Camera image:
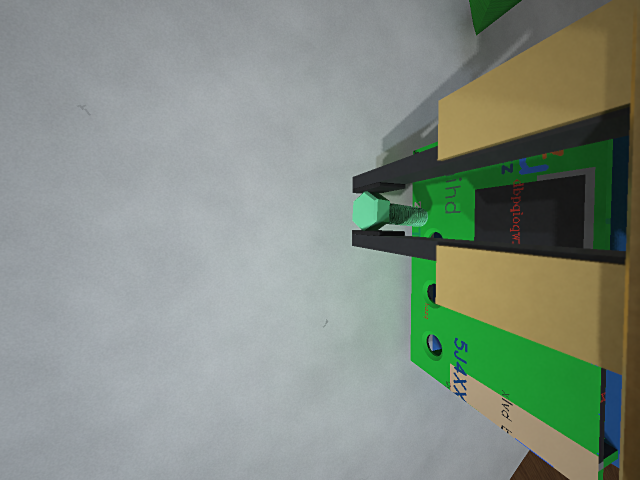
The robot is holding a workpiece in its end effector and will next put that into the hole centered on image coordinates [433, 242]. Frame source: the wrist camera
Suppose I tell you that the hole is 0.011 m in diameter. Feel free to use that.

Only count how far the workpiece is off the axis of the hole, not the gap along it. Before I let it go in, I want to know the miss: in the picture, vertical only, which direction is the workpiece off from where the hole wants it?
Up

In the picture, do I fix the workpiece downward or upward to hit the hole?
Fix it downward in the picture.

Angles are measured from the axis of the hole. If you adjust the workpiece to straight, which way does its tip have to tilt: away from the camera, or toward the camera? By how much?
Toward the camera, 12 degrees

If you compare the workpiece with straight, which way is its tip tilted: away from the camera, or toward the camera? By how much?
Away from the camera, 12 degrees

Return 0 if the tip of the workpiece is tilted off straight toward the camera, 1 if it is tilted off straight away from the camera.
1

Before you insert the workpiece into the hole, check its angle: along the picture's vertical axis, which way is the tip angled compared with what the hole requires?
Down

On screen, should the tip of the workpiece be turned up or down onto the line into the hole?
up
